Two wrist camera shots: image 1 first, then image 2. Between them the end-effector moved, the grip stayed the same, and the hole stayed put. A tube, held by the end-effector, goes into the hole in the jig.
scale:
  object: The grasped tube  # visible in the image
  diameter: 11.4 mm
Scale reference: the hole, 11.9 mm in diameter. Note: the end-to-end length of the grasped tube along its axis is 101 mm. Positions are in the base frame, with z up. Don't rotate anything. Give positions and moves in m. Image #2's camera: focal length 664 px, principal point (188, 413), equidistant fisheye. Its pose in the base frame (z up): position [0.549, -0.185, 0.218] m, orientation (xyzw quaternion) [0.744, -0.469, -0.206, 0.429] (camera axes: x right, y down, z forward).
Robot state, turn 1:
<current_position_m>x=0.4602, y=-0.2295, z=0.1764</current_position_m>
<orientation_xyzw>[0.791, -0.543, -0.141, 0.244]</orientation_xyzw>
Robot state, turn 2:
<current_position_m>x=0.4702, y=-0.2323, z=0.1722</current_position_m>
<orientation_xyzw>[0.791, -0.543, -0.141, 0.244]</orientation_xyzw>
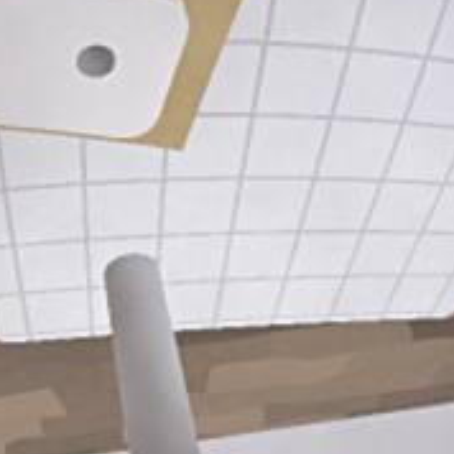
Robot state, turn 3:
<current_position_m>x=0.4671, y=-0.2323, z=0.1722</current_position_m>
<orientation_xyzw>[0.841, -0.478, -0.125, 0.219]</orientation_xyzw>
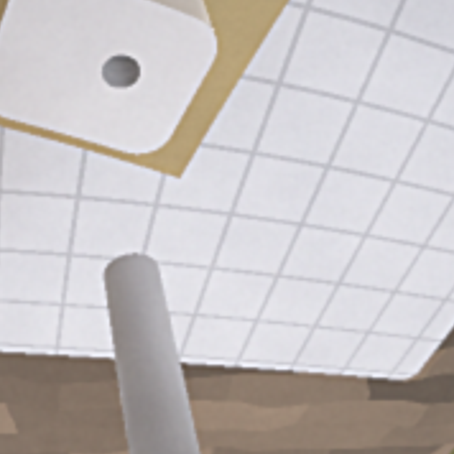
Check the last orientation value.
[0.841, -0.478, -0.125, 0.219]

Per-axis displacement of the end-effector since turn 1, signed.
x=0.0069, y=-0.0028, z=-0.0042

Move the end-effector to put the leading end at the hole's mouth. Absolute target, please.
x=0.4670, y=-0.2323, z=0.0828
